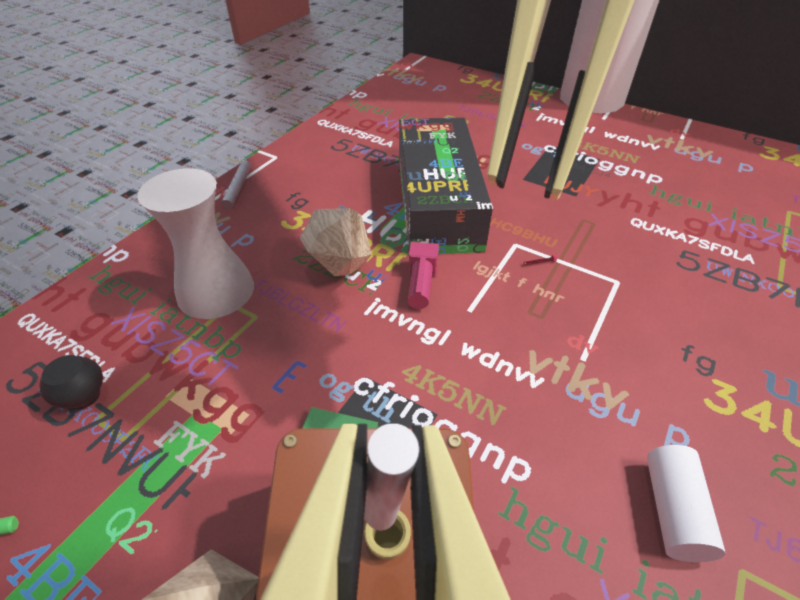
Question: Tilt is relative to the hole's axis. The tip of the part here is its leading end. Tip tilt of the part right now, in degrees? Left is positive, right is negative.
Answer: +4°
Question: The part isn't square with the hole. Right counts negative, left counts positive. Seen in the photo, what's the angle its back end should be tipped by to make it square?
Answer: 4°
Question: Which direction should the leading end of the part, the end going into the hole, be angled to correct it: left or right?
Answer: right
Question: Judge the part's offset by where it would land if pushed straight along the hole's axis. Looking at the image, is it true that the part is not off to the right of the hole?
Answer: Yes
